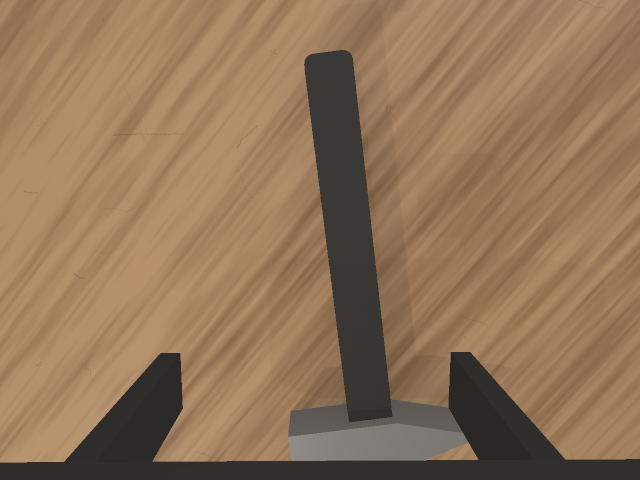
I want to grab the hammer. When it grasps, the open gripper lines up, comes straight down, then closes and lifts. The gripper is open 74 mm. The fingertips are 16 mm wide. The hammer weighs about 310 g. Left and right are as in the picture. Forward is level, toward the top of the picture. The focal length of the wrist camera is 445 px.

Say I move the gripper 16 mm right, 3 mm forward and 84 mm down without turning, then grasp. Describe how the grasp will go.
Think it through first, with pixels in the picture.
Open fingertips: (270, 293) and (430, 292)
Their height above the table: 9 mm
Way in: clear.
The fingers overlap it by 8 mm from their tips.
Width at the pads: 22 mm
Once gripped, the pads press on it head-on.
Weight: about 310 g
Center of mass: (363, 415), 60 mm horizontally from the middle of where it's gripped
The pads can hold that.
Answer: It's held firmly, and lifts cleanly.
